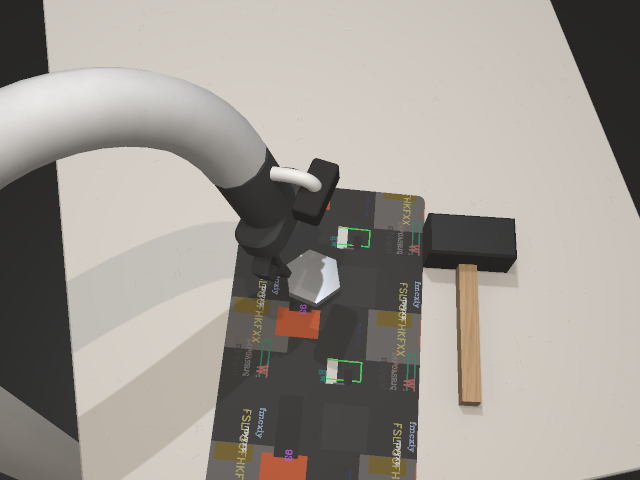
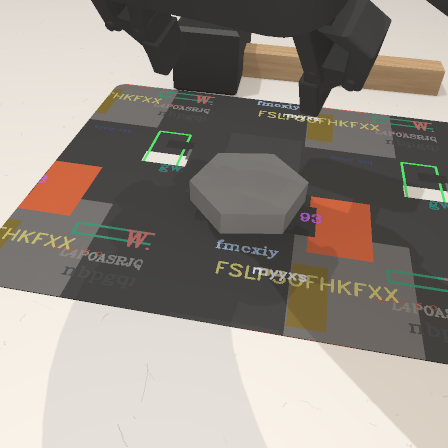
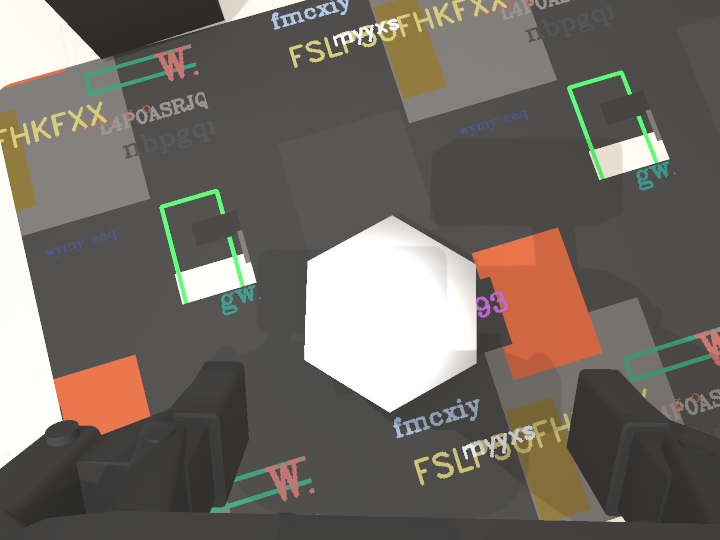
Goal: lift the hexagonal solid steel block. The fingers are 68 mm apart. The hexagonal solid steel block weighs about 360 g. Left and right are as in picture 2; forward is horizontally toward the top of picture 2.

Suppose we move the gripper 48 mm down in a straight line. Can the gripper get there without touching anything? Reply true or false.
true
